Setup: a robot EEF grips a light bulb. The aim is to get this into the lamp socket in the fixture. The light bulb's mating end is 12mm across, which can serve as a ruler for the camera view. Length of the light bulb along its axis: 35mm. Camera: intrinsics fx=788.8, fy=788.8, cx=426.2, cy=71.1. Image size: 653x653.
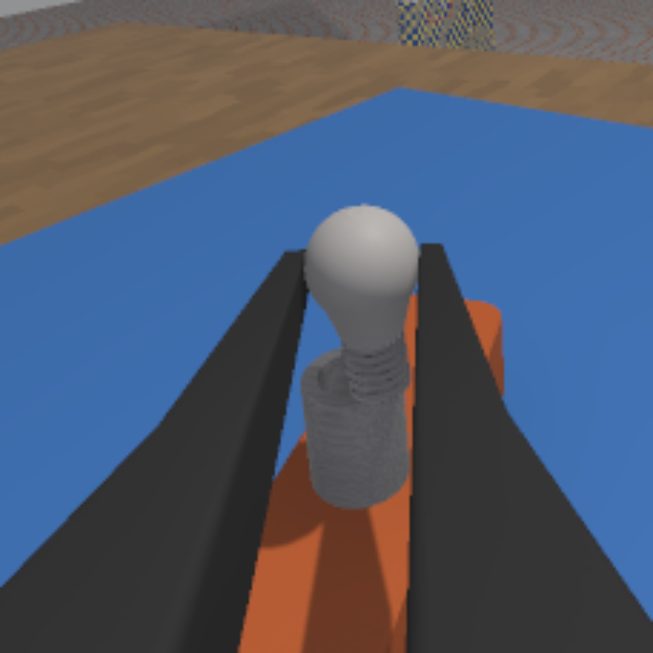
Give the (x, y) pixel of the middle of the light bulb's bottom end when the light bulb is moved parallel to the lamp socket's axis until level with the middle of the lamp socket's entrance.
(380, 394)
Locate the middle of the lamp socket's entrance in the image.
(351, 374)
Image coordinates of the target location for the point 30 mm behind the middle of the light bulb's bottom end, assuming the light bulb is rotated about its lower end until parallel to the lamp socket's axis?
(367, 235)
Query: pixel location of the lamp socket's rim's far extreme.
(350, 353)
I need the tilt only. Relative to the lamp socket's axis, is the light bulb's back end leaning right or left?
left
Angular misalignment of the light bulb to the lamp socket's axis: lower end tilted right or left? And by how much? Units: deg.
right, 3°
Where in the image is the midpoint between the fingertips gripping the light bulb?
(365, 258)
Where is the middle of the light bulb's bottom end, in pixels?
(379, 383)
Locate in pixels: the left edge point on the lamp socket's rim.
(317, 378)
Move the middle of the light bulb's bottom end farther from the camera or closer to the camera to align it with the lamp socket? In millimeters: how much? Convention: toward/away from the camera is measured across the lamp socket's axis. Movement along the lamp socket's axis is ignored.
farther, 7 mm
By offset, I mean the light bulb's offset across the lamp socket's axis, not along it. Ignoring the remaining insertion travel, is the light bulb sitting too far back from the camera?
No.
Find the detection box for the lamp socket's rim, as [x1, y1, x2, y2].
[317, 353, 385, 396]
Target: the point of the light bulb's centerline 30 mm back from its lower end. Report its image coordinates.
(358, 238)
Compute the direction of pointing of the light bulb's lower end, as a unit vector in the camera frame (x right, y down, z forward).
[0.11, 0.95, 0.28]
